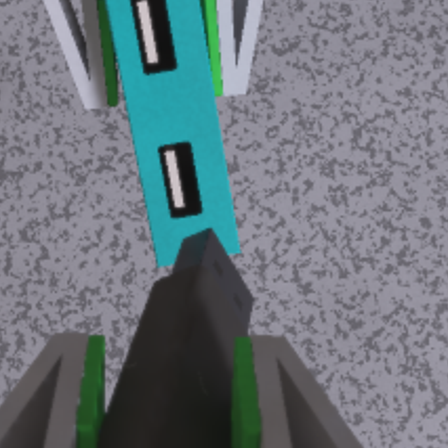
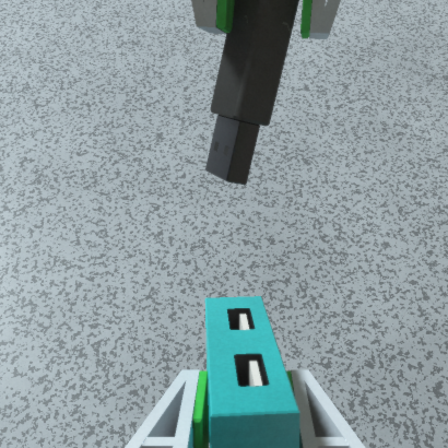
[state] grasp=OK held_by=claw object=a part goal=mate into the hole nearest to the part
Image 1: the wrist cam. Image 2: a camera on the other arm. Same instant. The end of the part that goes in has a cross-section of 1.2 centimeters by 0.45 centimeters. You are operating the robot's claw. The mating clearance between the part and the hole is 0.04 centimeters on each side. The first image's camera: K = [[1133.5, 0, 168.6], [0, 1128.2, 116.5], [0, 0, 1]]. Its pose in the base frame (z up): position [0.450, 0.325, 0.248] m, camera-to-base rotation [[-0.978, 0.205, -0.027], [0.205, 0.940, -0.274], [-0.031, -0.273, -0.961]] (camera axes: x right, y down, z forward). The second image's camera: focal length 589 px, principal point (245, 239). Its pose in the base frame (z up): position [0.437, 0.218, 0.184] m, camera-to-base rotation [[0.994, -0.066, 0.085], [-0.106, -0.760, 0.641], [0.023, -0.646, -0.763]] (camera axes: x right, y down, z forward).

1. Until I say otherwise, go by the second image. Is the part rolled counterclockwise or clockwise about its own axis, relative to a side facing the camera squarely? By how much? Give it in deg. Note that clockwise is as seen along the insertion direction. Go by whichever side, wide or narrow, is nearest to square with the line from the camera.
Counterclockwise, 24°
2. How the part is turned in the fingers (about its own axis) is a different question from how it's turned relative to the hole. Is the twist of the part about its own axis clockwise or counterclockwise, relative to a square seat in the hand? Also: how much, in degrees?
Counterclockwise, 30°
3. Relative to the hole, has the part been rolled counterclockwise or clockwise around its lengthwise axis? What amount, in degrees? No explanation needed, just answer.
Counterclockwise, 20°
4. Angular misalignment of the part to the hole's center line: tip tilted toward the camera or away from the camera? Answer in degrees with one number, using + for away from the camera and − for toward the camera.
-1
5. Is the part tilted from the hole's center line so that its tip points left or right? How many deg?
Left, 14°
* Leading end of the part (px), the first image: (218, 269)
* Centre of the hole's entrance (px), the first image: (180, 180)
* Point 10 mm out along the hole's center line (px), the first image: (185, 207)
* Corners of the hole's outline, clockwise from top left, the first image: (157, 146), (190, 140), (203, 214), (170, 219)
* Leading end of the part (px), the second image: (224, 177)
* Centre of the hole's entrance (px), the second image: (240, 318)
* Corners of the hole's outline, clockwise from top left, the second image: (226, 308), (249, 307), (255, 329), (229, 330)
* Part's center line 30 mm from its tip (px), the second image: (259, 27)
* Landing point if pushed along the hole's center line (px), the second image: (226, 318)
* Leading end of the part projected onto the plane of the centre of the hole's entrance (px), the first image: (199, 177)
